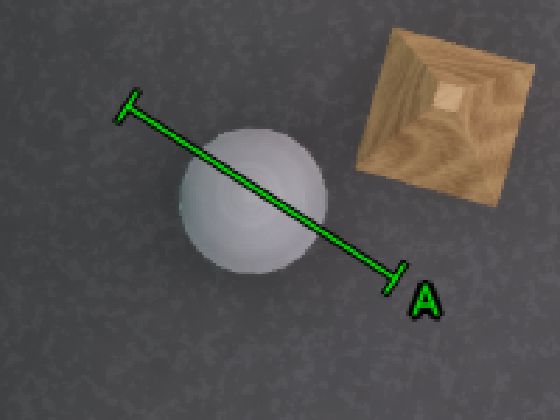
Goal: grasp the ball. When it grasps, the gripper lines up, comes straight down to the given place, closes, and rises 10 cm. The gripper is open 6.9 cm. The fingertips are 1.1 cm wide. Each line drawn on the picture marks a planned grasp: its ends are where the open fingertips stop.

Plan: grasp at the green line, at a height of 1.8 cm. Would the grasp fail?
No.
